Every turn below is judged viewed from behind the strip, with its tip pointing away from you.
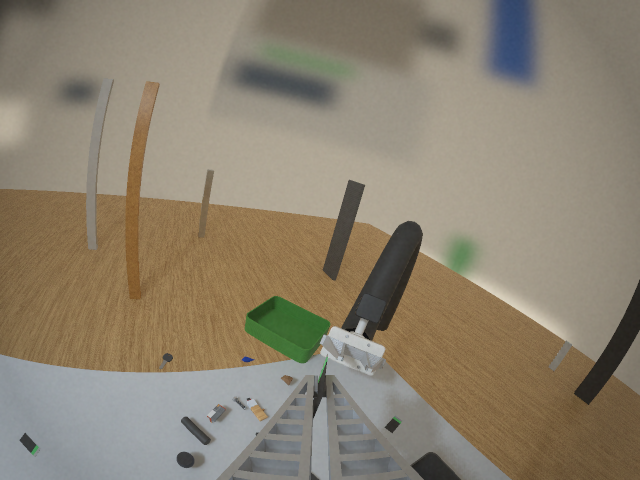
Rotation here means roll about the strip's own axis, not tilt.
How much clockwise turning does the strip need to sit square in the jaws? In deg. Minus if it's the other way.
-17
